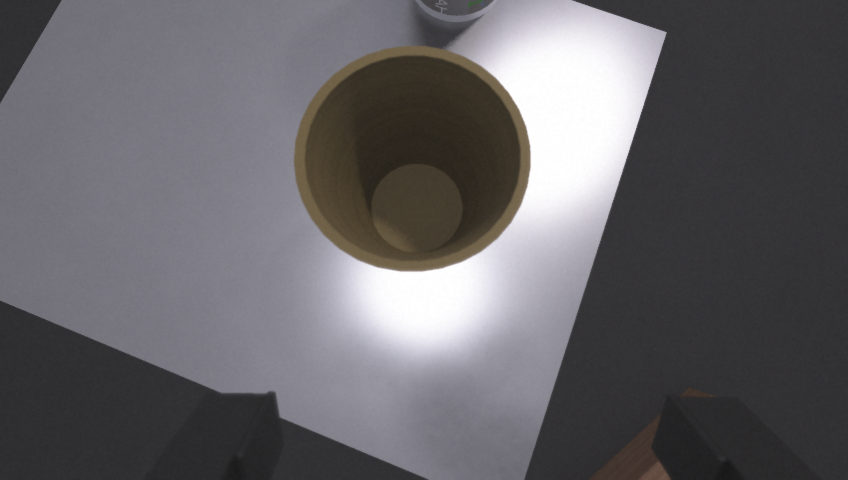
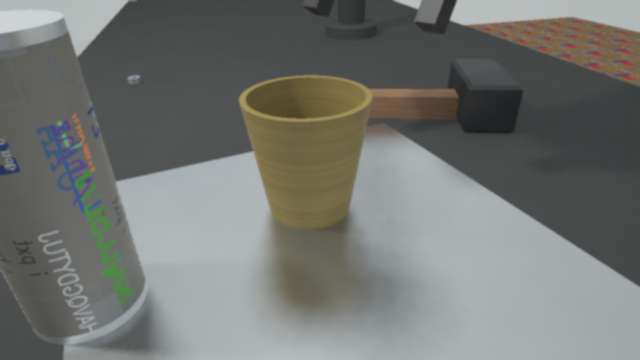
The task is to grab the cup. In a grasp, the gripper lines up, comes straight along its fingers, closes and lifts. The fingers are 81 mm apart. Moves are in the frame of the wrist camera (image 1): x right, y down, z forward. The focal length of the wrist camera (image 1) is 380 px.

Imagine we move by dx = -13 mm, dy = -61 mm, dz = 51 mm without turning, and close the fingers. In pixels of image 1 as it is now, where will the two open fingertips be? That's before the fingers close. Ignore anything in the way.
[299, 173] and [531, 175]

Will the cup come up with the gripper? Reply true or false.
true
